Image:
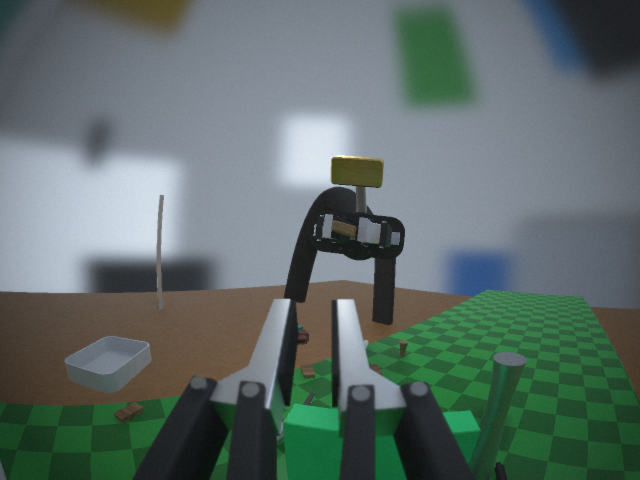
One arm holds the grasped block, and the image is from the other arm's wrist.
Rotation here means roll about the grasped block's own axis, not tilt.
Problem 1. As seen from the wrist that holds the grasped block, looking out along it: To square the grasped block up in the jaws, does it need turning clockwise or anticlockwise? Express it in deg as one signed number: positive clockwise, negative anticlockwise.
10
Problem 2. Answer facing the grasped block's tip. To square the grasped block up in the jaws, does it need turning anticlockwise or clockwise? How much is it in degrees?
10 deg anticlockwise
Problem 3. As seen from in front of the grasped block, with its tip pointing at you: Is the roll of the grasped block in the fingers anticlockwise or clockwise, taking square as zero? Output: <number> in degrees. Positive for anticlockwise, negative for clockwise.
-10
